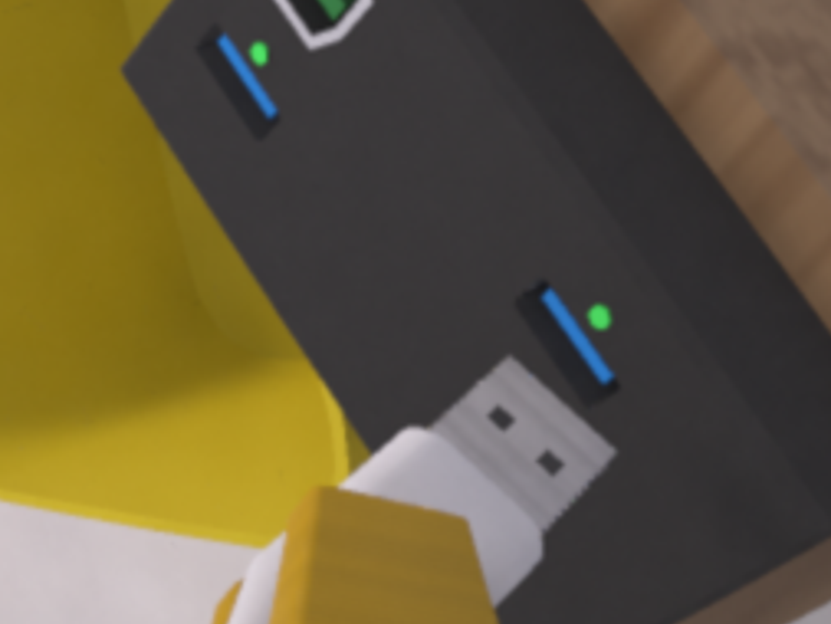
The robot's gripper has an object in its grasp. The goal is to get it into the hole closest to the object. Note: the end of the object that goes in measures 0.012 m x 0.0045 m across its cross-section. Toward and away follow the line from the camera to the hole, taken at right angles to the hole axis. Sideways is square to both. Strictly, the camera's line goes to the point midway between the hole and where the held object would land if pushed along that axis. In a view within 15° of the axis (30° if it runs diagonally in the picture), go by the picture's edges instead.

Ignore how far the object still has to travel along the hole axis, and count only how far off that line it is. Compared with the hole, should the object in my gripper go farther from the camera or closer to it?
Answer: It should go farther from the camera.
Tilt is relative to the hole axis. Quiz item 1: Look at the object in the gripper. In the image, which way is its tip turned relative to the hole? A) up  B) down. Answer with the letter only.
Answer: A
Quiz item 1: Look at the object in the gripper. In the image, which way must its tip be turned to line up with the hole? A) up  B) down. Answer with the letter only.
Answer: B
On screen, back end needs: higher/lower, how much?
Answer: Higher, 9°
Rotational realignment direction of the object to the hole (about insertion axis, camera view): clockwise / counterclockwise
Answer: clockwise
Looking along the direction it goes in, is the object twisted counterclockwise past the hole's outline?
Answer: Yes.
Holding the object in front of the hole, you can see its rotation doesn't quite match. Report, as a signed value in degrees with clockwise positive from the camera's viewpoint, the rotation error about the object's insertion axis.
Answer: -10 degrees
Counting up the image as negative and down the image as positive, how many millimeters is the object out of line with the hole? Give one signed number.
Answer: +4.7 mm
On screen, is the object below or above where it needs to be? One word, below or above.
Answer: below
